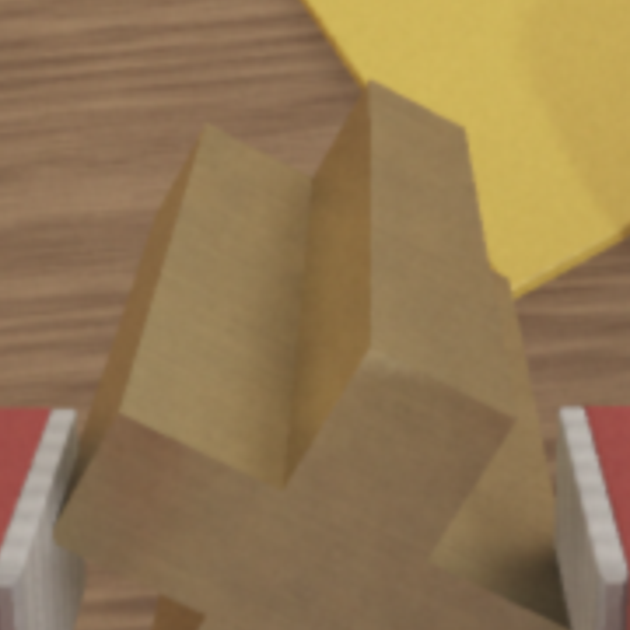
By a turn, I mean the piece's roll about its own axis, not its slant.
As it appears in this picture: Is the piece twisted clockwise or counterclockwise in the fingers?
Clockwise
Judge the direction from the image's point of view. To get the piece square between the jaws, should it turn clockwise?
No
